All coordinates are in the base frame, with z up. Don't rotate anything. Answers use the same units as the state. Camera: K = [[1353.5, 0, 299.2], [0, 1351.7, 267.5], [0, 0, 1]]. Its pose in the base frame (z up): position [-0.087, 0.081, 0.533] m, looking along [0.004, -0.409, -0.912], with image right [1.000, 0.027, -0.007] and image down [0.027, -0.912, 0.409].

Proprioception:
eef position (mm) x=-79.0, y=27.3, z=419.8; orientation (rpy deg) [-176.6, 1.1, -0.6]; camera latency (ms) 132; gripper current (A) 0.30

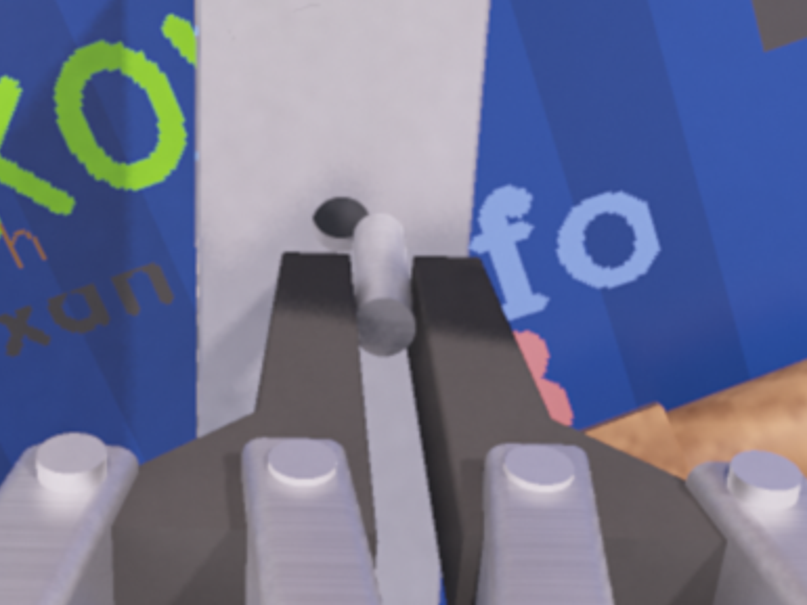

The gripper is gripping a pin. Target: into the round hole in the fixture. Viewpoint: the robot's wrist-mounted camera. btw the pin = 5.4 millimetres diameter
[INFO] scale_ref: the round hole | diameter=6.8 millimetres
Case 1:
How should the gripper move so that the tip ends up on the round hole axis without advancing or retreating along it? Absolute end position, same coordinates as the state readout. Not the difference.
x=-82.7, y=24.6, z=419.8
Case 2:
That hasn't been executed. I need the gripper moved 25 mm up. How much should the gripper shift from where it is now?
x=0.0, y=0.0, z=25.0
